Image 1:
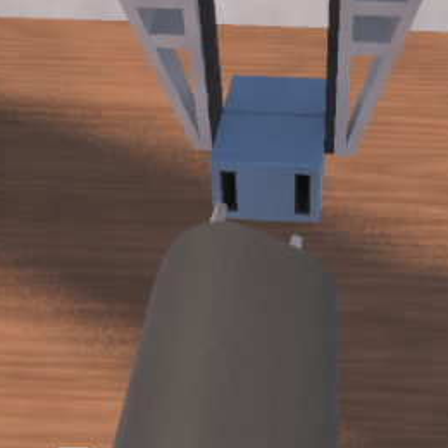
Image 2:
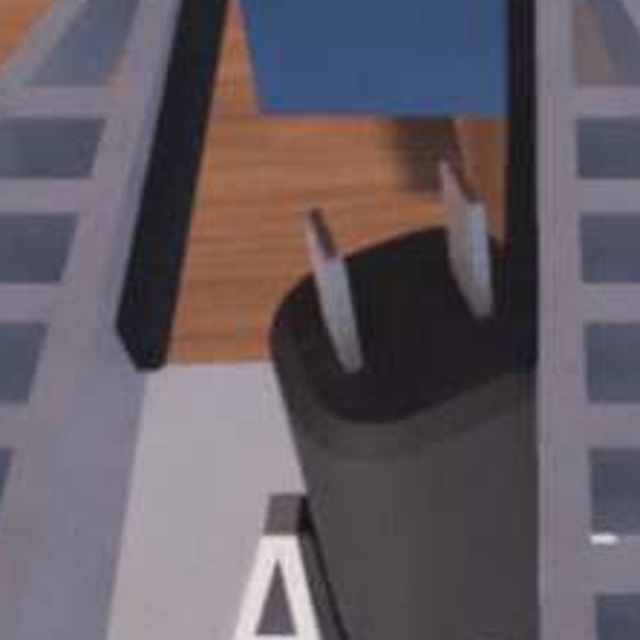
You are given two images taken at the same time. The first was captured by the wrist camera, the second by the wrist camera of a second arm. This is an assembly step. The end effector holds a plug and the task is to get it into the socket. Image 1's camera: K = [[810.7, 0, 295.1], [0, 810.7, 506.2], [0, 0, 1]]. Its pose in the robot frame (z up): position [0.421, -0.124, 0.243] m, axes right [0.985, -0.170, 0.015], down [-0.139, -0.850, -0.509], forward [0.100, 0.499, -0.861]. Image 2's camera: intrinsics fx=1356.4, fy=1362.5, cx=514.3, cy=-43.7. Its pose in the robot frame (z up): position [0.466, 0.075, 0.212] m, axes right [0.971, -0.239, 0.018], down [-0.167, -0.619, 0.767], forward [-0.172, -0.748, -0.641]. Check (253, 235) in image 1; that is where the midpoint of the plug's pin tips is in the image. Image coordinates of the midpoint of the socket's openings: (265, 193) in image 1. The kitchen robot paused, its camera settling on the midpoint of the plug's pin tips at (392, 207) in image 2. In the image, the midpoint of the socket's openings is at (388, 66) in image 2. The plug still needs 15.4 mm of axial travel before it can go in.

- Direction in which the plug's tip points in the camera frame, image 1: [0.03, -0.76, 0.65]
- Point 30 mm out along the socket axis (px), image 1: (246, 300)
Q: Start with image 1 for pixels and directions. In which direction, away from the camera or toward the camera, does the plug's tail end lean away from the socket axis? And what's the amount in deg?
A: Toward, 2°
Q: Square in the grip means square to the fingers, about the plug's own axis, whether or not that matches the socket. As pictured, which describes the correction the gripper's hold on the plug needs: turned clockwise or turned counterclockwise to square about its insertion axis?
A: It needs to be turned counterclockwise.
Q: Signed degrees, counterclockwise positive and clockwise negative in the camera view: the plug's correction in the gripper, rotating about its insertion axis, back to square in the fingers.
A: 24°
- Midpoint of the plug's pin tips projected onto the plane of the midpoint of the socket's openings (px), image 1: (262, 183)
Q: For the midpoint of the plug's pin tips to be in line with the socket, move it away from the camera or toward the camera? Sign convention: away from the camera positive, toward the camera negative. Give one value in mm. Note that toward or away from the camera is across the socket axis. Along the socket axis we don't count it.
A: 1.6
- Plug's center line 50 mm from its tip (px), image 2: (436, 506)
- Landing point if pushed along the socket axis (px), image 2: (380, 82)
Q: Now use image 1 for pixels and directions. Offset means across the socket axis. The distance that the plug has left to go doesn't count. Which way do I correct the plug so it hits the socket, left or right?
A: right
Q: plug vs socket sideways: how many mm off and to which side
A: 0.8 mm, left
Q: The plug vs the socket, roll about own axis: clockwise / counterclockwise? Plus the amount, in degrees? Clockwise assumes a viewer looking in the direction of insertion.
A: Clockwise, 24°
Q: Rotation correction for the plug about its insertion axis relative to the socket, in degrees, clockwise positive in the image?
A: -24
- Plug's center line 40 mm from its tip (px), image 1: (232, 404)
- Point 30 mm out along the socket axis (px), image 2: (408, 289)
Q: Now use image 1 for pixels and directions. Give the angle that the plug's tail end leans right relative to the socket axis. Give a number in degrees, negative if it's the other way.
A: 2
